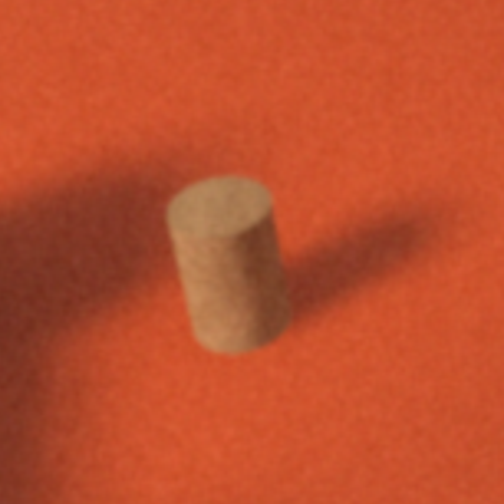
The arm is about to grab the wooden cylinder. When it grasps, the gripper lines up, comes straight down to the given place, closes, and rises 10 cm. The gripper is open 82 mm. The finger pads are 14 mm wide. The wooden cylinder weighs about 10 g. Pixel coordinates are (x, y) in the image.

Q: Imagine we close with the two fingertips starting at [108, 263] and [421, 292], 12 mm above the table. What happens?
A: It's held firmly, and lifts cleanly.
